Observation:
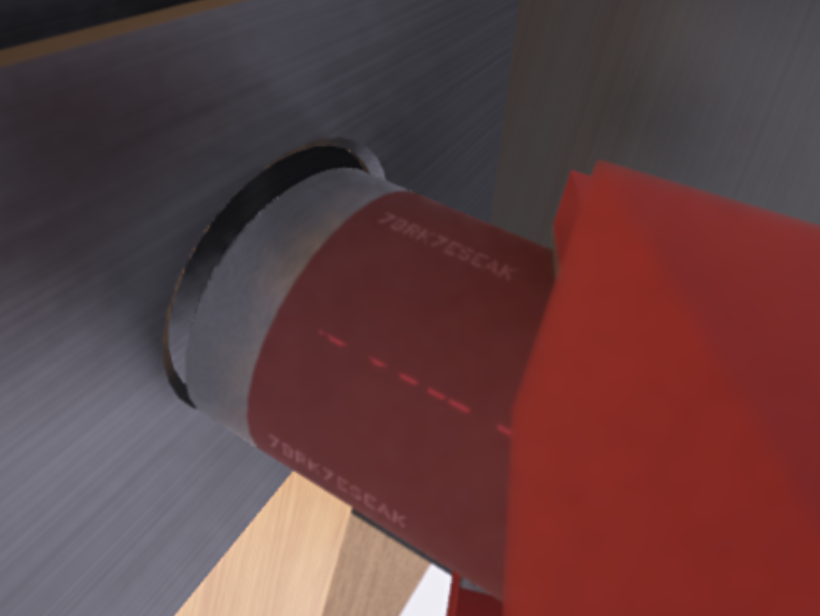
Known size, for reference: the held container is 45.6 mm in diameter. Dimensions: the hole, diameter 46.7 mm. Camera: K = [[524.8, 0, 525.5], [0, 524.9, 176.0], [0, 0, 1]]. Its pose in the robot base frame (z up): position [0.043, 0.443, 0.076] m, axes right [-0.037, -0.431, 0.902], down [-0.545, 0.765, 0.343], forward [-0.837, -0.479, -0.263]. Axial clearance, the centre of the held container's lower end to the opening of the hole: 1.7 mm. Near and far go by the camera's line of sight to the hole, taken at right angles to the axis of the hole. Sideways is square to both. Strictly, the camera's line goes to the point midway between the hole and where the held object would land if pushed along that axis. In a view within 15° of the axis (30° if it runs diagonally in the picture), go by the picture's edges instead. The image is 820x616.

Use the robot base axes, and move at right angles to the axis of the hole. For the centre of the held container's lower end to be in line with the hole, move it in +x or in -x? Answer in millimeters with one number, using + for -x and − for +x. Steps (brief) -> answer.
Move down in the image ≈ -2.3 mm, along [-0.15, 0.99, 0.00]
Move away from the camera ≈ 0.9 mm, along [-0.99, -0.15, 0.00]
x: -2.3 × -0.15 + 0.9 × -0.99 = -0.5 mm
=> 0.5

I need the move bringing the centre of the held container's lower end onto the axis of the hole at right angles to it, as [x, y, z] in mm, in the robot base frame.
[-0.5, -2.4, 0.0]

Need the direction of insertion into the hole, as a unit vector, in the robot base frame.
[0.00, 0.00, -1.00]

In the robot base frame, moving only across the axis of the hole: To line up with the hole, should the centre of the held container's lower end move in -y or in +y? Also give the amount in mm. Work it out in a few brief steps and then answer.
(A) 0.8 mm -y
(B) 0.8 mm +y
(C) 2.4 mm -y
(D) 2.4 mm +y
Move down in the image ≈ -2.3 mm, along [-0.15, 0.99, 0.00]
Move away from the camera ≈ 0.9 mm, along [-0.99, -0.15, 0.00]
y: -2.3 × 0.99 + 0.9 × -0.15 = -2.4 mm
=> C

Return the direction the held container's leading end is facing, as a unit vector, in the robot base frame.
[0.00, 0.00, -1.00]
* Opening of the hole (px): [301, 271]
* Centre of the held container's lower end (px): [298, 286]
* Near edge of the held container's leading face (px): [225, 251]
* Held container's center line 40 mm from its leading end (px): [502, 388]
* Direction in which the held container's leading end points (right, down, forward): [-0.90, -0.34, 0.26]
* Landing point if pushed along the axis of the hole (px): [291, 282]
